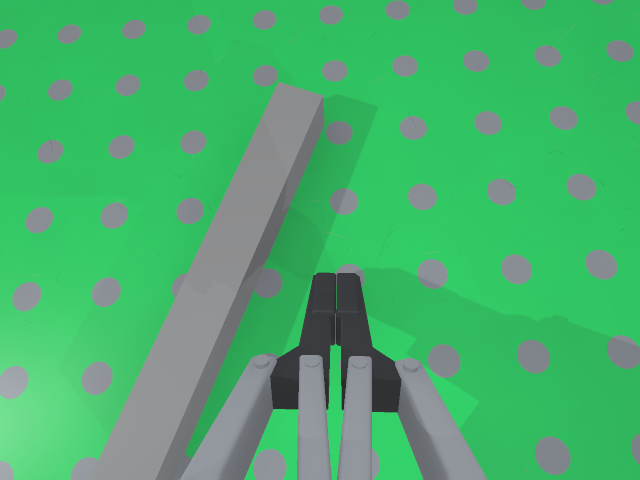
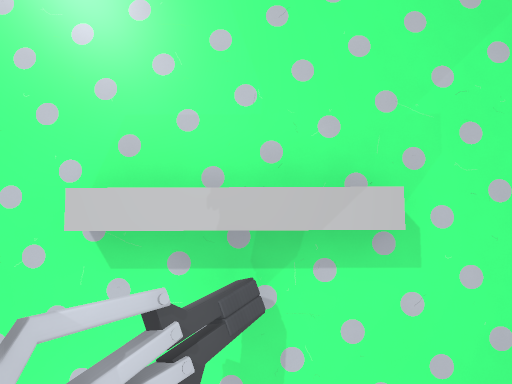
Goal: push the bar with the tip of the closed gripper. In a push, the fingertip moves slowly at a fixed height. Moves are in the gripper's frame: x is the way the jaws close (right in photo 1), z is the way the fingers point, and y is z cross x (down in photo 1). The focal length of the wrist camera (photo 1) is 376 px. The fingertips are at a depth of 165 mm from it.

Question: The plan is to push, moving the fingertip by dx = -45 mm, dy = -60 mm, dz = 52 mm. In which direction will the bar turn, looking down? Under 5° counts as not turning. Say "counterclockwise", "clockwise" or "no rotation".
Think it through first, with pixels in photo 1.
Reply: The push goes from [336, 288] to [248, 129].
In photo 1, it goes mostly up.
The center of mass is at [229, 267].
The push's line passes right of the center of mass.
Pushing up, right of the center of mass, turns it counterclockwise.
Answer: counterclockwise
